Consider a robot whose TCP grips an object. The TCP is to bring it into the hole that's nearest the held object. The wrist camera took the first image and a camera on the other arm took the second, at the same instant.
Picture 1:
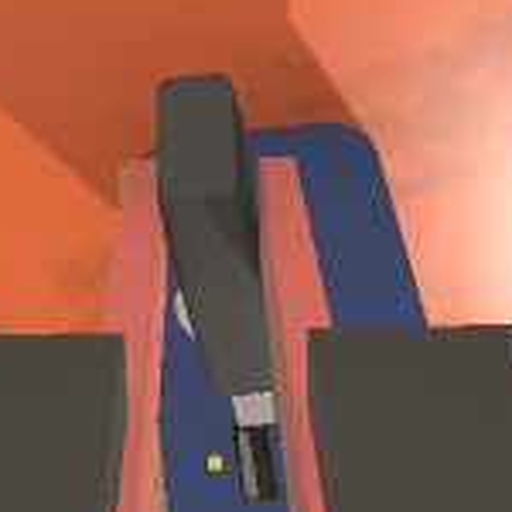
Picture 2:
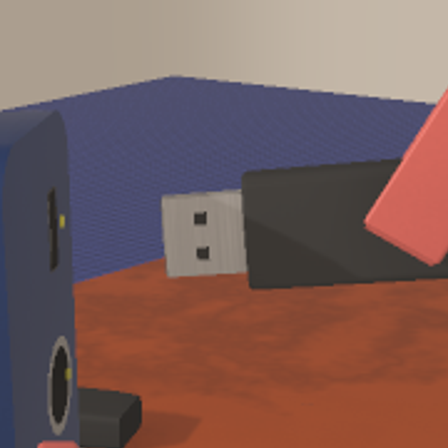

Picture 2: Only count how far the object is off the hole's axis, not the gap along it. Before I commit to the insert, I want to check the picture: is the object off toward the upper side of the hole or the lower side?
It's off toward the lower side in the picture.
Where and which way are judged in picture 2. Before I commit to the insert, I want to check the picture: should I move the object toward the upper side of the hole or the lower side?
Move it toward the upper side in the picture.
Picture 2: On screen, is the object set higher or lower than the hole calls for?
lower
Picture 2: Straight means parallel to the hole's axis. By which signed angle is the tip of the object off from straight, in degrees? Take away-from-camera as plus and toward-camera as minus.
-4°
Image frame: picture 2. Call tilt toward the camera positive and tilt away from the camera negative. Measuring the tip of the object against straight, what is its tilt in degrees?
+4°
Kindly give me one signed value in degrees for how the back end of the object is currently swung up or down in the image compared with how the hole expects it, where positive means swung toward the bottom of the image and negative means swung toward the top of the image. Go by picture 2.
-5°
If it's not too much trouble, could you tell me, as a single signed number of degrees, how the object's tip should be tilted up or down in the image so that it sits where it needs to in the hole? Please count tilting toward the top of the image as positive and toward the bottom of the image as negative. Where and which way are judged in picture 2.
+5°
